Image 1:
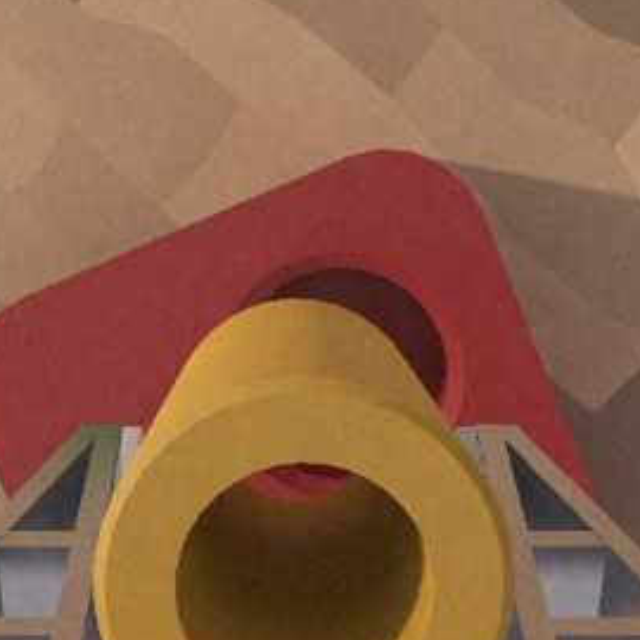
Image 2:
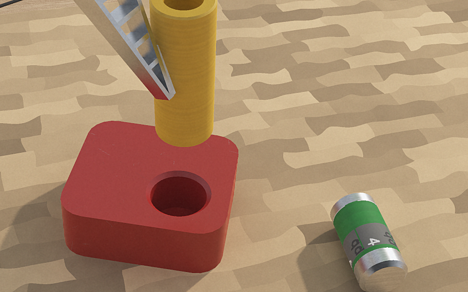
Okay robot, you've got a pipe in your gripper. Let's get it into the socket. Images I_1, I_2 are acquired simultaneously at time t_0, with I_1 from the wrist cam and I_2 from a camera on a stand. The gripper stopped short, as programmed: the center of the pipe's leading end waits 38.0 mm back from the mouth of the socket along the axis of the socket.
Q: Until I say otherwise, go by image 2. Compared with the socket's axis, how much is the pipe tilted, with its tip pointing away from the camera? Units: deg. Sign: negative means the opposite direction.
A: +4.7

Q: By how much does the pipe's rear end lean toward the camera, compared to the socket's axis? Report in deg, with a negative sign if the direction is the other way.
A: +4.7

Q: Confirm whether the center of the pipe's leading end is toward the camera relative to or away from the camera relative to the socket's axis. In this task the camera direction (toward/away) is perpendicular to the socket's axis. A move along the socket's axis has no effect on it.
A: Away

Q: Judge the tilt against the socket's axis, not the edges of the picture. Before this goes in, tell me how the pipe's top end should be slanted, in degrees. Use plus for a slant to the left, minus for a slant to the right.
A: -2.4°

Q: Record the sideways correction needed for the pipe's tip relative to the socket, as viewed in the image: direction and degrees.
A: Left, 2.4°

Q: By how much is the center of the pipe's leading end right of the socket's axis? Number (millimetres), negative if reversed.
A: +1

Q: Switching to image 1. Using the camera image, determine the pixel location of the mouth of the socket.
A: [339, 377]

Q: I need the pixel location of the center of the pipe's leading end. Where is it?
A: [296, 425]

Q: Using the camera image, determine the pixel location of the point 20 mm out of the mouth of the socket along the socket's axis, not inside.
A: [329, 400]

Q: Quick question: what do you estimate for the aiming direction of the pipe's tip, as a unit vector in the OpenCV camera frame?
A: [0.00, -0.20, 0.98]

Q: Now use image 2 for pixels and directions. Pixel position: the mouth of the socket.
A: [178, 192]

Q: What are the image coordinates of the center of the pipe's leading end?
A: [184, 126]

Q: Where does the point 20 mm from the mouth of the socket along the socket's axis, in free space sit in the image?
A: [180, 160]

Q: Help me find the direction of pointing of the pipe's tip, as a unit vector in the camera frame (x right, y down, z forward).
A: [-0.04, 0.70, 0.71]

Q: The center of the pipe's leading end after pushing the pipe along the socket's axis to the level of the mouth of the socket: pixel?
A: [181, 190]

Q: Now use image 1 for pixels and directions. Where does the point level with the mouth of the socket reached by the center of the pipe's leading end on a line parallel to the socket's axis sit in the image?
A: [323, 377]

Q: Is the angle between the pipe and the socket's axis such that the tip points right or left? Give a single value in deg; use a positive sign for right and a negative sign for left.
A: -5.3
